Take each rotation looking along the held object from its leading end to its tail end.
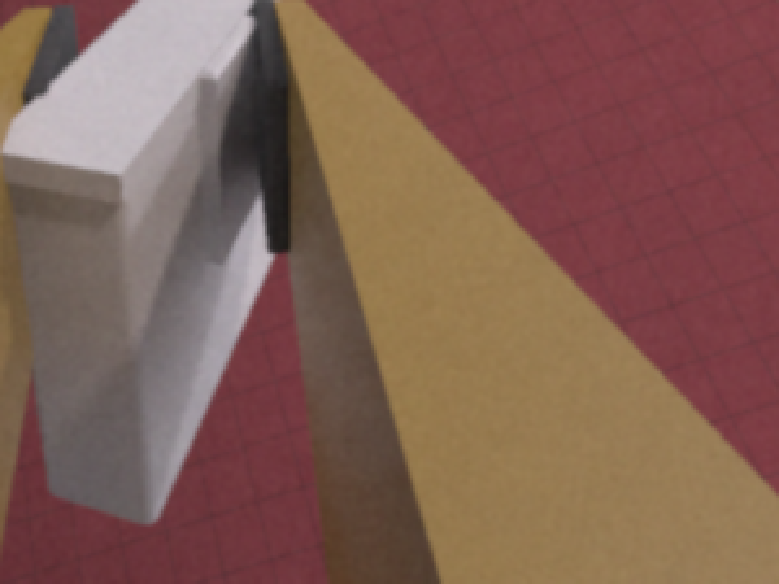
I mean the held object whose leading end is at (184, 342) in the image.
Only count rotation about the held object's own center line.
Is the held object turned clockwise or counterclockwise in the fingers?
Counterclockwise
